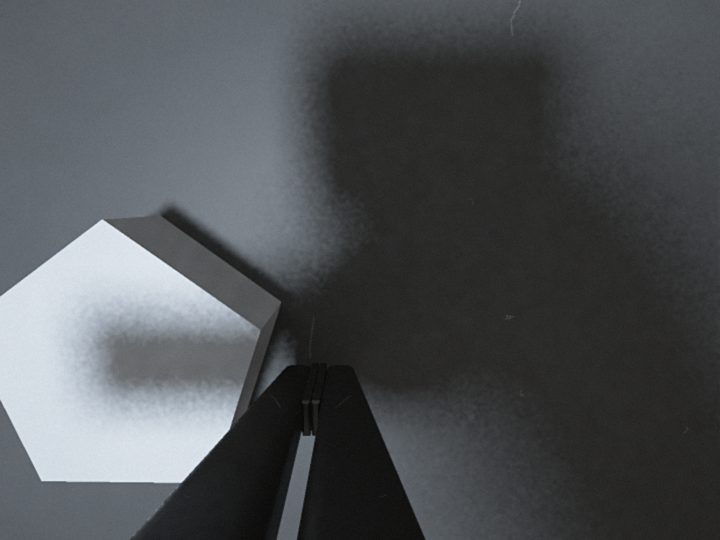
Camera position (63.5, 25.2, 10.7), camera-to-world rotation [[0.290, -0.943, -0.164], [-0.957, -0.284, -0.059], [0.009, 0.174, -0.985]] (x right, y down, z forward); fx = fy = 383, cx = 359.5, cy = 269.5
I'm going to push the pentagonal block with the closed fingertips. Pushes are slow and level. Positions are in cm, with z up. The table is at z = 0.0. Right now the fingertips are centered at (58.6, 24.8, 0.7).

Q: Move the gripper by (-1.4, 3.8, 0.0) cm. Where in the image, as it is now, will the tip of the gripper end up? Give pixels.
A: (174, 386)

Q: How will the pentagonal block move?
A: It slides, and turns clockwise by about 25° (seen from above).
